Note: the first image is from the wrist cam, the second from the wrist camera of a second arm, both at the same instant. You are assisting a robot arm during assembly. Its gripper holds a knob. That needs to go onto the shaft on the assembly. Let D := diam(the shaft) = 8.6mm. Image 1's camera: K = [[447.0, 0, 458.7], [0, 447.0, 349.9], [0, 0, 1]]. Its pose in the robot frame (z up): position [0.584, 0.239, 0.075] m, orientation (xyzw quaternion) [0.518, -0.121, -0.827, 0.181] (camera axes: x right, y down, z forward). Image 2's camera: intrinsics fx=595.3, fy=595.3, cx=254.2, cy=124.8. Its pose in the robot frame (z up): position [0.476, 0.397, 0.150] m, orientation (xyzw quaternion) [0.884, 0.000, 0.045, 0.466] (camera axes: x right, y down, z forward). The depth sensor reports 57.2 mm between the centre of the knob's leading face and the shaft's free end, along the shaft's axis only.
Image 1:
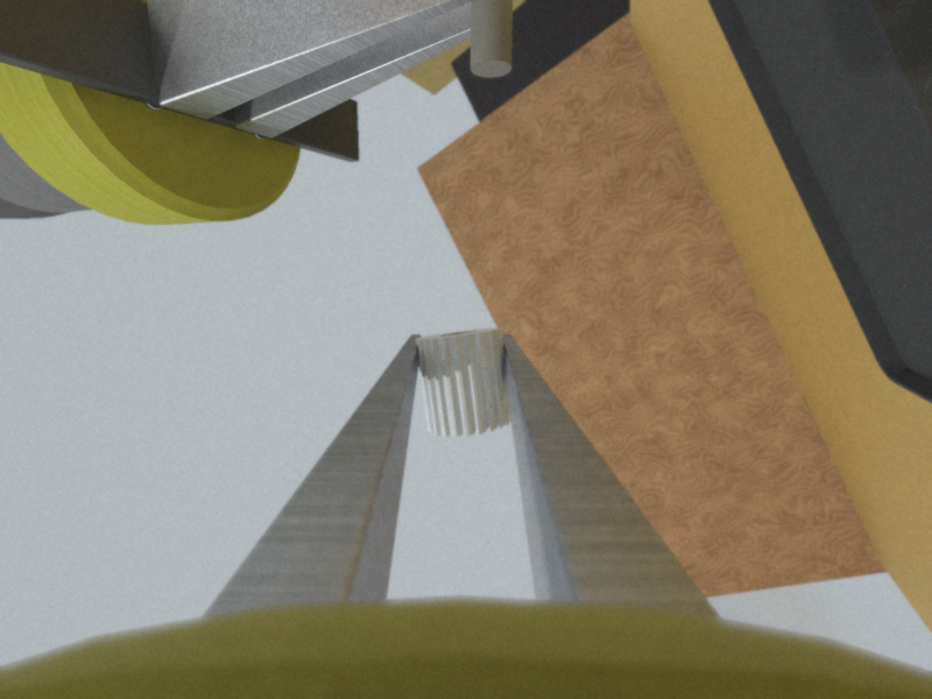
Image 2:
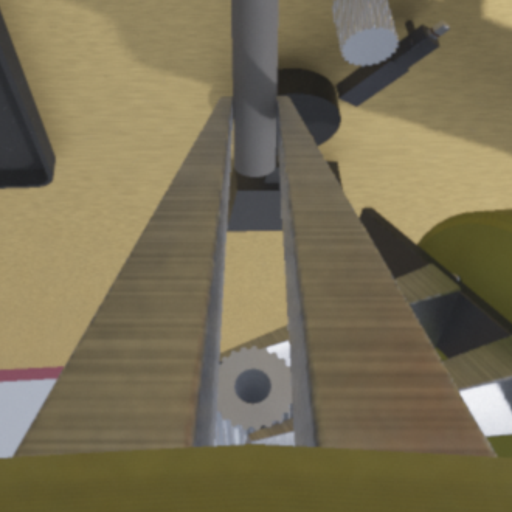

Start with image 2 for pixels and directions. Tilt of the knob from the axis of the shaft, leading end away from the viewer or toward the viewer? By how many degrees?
Toward, 9.1 deg
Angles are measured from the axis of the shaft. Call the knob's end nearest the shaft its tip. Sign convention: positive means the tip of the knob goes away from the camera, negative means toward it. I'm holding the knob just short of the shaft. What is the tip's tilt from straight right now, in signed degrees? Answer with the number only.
-9.1
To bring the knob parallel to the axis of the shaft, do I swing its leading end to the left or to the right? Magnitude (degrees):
Right, 1.4 deg
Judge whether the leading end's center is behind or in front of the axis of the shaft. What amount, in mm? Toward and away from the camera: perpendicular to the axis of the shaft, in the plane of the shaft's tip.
In front, 8.2 mm
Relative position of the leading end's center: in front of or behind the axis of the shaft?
In front
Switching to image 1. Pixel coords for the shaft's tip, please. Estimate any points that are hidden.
(490, 69)
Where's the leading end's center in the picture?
(458, 333)
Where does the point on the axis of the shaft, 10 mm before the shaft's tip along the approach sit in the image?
(490, 120)
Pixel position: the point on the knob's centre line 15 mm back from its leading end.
(466, 393)
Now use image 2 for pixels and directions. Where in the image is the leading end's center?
(252, 385)
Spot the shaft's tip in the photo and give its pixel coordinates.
(254, 165)
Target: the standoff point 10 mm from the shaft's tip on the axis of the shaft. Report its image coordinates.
(254, 205)
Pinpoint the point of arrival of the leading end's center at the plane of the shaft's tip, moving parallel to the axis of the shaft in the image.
(252, 187)
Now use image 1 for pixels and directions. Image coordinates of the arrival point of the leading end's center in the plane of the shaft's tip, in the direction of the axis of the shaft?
(458, 77)
